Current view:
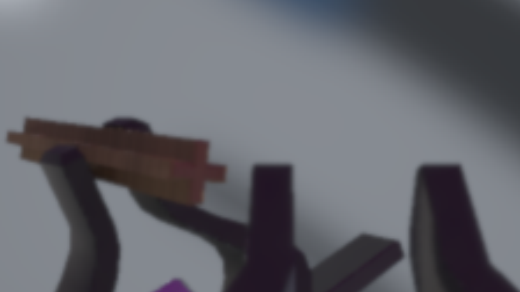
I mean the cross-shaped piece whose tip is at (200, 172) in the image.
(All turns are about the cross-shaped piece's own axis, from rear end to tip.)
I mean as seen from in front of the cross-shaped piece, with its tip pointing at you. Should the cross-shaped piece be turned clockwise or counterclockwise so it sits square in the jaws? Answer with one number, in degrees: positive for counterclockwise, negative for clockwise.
31
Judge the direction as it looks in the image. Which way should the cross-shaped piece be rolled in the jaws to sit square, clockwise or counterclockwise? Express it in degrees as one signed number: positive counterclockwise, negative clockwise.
31
